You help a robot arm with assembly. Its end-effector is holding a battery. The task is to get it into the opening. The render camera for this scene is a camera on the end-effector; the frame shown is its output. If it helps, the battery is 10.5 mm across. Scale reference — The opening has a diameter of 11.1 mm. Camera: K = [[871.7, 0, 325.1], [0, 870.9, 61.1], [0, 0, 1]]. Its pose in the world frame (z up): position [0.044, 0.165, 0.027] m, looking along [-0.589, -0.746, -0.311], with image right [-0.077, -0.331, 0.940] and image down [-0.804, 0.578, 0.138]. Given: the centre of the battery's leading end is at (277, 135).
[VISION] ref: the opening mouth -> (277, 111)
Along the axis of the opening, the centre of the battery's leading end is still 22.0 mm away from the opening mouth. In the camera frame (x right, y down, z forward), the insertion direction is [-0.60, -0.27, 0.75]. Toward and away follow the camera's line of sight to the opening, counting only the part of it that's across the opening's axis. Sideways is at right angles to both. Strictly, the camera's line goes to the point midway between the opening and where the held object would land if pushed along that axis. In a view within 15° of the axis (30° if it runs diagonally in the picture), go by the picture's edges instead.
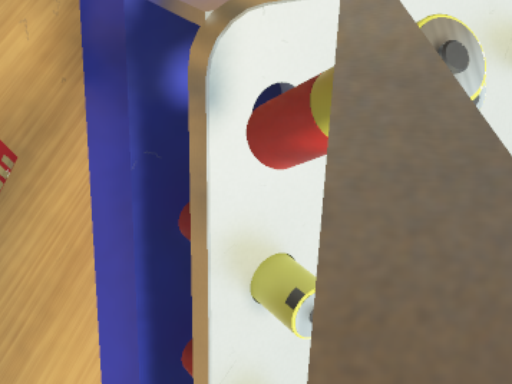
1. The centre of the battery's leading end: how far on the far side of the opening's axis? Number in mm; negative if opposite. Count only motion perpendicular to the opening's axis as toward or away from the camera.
-15.9
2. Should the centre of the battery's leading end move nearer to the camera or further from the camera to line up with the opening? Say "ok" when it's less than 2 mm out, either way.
Further
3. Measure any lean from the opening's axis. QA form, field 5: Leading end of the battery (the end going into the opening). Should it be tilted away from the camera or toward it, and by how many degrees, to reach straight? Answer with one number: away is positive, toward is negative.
-23°
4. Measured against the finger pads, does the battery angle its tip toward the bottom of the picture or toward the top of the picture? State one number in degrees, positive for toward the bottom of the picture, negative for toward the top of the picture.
36
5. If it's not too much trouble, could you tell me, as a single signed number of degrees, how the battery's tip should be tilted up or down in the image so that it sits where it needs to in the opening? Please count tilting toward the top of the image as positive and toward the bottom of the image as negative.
+23°
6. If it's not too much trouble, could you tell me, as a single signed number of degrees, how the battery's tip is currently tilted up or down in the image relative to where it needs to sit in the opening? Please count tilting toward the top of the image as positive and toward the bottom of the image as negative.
-23°
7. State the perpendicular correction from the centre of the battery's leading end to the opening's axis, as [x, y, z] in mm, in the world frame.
[-10.3, -9.6, 8.2]
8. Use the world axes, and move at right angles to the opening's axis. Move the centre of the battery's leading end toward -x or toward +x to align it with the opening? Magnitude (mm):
10.3 mm -x
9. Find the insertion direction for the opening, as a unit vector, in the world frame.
[-0.18, -0.52, -0.83]
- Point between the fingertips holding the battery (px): (362, 76)
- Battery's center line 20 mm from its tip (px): (341, 106)
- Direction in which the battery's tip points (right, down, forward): [-0.47, 0.26, 0.84]
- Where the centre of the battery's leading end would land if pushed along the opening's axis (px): (205, 91)
